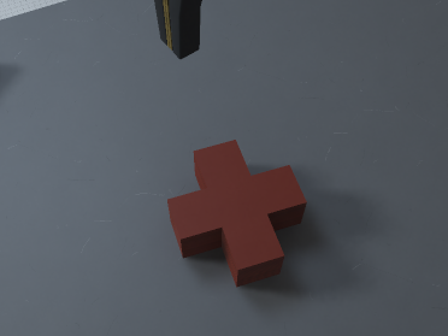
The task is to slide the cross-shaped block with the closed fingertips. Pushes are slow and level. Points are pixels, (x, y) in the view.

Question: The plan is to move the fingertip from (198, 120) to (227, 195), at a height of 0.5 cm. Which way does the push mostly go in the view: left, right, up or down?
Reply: down

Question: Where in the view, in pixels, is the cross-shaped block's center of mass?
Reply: (236, 211)

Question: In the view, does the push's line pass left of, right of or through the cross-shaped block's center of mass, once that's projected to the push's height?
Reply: Through it

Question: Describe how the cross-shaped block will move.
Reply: It slides along with almost no turn.
